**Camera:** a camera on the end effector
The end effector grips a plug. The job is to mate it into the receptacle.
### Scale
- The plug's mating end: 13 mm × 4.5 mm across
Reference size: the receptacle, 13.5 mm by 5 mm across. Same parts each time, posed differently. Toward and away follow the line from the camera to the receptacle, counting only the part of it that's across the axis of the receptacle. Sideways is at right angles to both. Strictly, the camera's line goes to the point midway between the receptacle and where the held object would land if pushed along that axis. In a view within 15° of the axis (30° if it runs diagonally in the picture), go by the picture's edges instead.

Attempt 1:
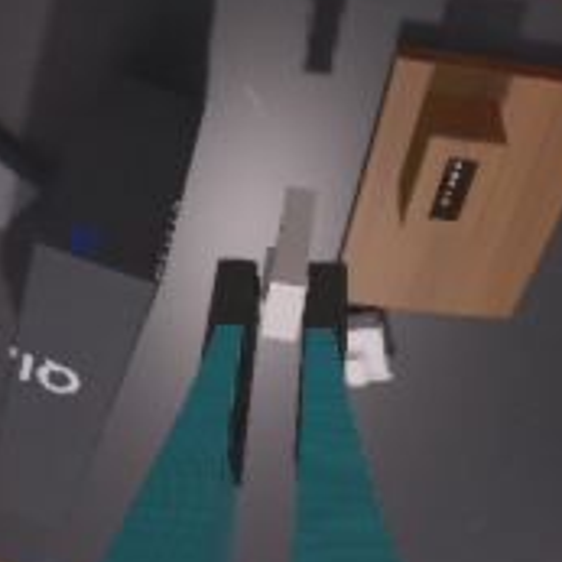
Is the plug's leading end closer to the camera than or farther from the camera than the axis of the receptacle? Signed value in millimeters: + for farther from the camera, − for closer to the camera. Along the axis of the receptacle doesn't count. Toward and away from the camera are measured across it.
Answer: 0.9
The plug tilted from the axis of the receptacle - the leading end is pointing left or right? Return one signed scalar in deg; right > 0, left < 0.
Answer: 2.9
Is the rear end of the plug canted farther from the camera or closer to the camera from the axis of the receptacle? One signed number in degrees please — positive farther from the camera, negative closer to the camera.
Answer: 4.9
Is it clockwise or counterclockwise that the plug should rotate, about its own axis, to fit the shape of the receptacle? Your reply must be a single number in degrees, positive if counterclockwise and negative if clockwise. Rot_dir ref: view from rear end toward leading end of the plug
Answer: -1.2
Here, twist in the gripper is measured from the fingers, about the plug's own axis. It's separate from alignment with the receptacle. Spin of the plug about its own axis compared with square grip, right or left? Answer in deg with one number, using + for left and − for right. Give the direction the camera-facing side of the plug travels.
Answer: -10.0
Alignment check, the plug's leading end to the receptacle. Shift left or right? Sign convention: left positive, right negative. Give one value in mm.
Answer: -24.6
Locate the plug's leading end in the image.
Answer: (296, 214)
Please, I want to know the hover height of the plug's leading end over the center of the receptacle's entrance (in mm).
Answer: 3.5

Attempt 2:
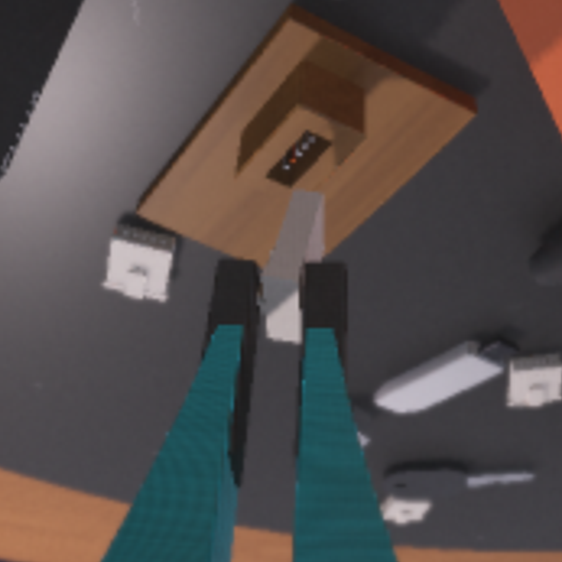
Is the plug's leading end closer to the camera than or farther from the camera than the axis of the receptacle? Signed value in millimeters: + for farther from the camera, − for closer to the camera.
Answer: 4.3
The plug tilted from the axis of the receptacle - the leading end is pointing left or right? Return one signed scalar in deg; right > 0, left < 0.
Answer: 9.0
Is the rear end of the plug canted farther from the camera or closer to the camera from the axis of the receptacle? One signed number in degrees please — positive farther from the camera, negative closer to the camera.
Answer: -4.9
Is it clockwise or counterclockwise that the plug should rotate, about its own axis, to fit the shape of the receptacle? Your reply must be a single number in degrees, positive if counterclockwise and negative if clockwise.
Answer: -33.6
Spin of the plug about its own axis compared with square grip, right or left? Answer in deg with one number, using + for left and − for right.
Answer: -0.4
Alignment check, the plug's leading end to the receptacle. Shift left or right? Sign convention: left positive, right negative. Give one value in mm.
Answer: 2.5
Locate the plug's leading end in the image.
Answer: (309, 219)
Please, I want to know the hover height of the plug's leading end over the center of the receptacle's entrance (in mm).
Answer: 8.7

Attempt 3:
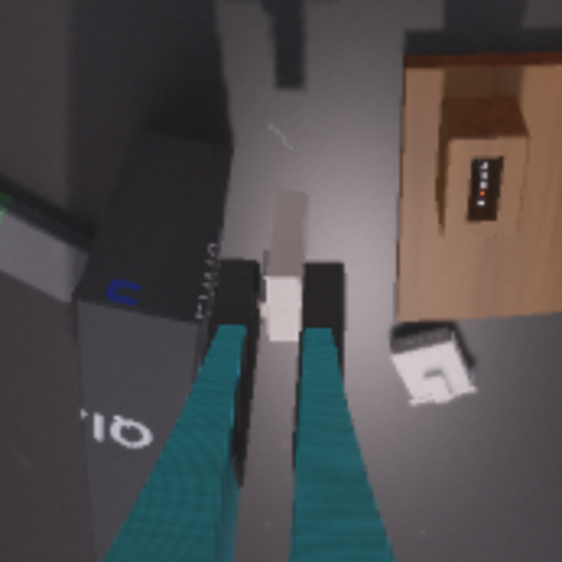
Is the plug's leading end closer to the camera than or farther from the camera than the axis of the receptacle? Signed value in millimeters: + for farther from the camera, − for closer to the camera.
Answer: 1.4
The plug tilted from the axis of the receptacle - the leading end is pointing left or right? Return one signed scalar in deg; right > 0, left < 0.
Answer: 0.3
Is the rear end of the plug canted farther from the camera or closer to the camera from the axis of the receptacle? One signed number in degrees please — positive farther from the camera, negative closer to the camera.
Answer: 2.2
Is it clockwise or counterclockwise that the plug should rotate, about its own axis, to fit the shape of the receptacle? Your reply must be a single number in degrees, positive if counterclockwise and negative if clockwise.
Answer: 1.8
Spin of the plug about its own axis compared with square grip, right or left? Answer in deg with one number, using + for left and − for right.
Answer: -1.8
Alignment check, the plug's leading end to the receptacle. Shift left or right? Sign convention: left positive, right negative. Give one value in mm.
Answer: -30.5
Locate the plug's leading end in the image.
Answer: (292, 219)
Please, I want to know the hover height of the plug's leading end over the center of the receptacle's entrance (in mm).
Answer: 2.2

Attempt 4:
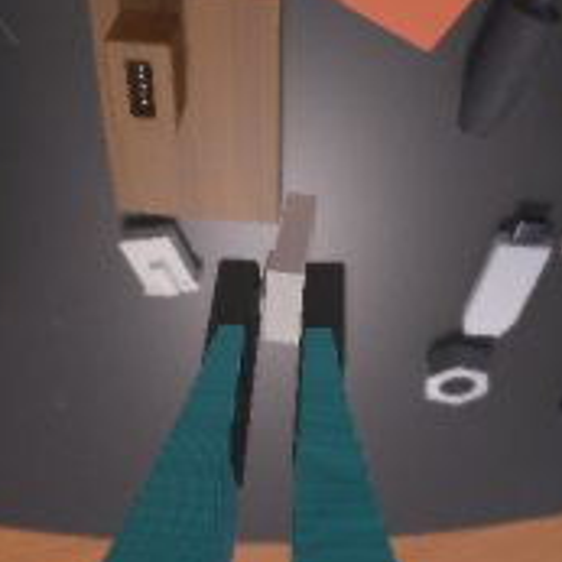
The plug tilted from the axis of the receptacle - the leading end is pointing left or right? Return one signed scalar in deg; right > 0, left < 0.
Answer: 5.2
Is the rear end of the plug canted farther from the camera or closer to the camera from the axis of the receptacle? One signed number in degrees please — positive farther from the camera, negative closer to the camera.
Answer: -3.5
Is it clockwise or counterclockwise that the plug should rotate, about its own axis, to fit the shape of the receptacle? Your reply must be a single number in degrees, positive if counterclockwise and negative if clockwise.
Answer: 1.5
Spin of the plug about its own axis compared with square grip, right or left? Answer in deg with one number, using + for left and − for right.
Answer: -4.7
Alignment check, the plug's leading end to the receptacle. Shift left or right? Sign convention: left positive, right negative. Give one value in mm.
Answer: 31.7
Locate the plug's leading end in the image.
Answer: (300, 224)
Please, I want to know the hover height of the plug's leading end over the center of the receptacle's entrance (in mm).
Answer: 29.1

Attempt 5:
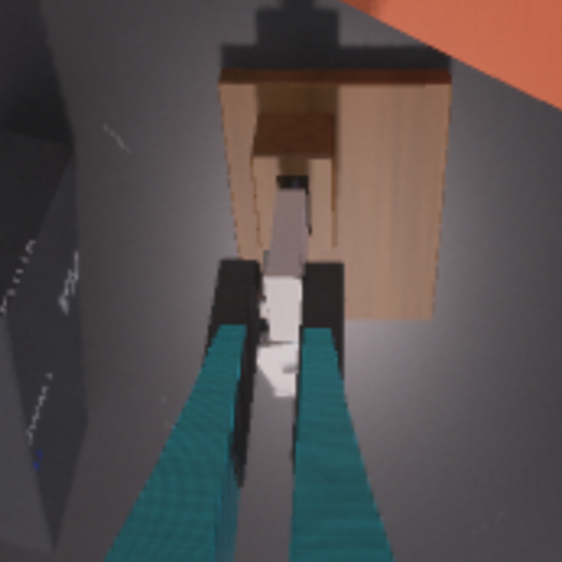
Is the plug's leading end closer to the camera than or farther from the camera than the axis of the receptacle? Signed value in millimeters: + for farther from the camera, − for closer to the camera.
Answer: 0.0
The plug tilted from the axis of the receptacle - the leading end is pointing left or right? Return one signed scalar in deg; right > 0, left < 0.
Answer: 0.0
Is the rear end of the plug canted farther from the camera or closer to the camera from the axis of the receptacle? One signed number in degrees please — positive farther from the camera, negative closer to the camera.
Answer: 0.0
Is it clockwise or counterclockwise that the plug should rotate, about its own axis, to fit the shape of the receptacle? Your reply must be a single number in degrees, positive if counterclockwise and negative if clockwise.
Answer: 0.0
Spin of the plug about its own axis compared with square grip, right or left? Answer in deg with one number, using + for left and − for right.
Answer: 0.0
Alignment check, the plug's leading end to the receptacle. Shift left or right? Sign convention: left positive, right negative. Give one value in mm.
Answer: 0.0
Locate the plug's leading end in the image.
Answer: (293, 218)
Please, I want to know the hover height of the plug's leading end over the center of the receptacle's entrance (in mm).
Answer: 3.0

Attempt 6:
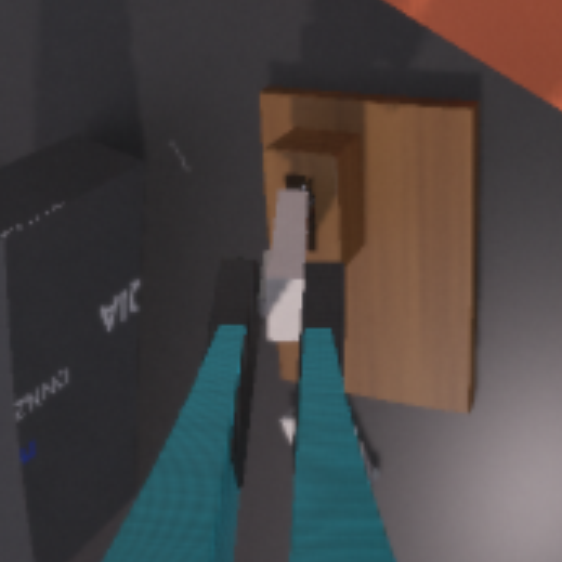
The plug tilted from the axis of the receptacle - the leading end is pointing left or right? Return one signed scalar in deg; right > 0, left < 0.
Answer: -28.1
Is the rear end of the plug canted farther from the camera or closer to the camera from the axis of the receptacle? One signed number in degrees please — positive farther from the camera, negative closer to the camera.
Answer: 0.5
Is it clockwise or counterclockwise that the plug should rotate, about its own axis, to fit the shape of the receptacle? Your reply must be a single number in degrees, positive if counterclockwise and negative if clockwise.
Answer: 8.7
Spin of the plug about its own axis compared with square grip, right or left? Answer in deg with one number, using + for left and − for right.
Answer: -2.9
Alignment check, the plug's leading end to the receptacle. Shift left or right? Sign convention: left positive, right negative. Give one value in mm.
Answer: -0.2
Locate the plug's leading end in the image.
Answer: (293, 218)
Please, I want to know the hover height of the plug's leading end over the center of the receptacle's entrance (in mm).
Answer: 2.6

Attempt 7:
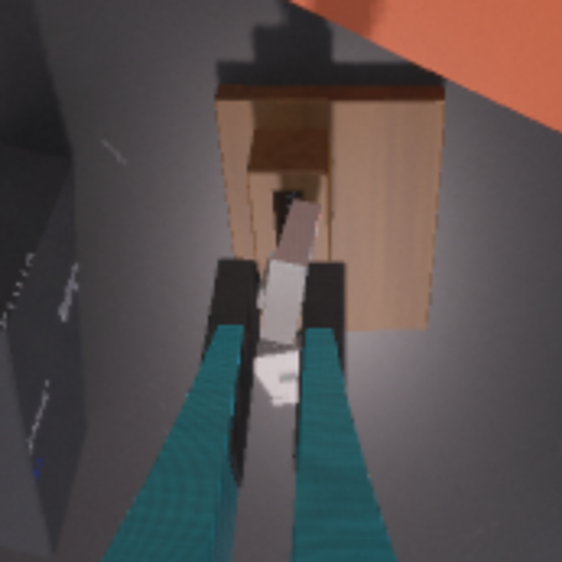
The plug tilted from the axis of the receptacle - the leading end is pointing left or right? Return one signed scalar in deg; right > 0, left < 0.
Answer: 6.2
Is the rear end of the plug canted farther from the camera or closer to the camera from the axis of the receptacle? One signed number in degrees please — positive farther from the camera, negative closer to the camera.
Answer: -13.5
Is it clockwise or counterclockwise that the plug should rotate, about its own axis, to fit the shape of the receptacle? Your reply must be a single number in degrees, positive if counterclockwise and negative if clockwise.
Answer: 8.8
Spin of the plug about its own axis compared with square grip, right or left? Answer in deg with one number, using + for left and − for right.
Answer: -9.4
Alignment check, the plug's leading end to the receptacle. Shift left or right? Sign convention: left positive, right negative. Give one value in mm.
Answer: 2.1
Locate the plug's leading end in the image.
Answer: (302, 235)
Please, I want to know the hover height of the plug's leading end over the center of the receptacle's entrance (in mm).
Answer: 3.2

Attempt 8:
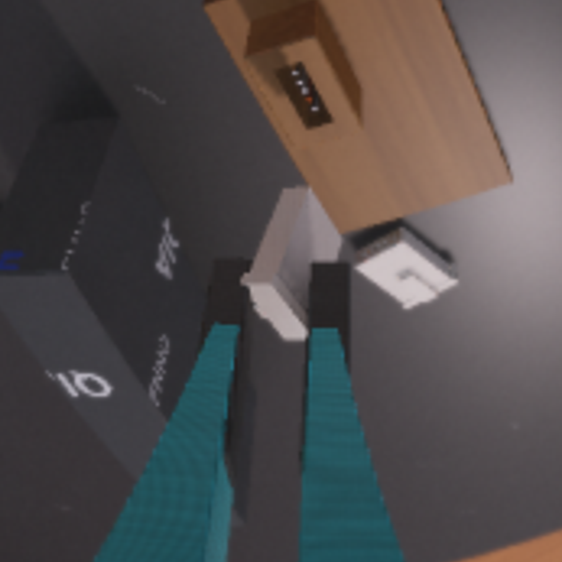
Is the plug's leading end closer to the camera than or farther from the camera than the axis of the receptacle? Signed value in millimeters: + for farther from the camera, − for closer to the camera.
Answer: 10.2
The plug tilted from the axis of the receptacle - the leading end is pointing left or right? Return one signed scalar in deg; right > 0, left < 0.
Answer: 13.5
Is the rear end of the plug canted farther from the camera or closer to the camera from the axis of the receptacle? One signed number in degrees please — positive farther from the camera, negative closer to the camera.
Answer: 7.4
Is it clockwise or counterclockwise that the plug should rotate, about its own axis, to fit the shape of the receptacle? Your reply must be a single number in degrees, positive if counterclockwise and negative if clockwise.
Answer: 0.1
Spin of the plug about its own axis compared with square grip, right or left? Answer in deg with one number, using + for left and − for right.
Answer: 22.5
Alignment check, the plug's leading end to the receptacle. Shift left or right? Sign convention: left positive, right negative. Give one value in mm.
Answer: 2.6
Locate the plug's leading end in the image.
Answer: (314, 213)
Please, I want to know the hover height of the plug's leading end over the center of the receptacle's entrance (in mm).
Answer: 16.7
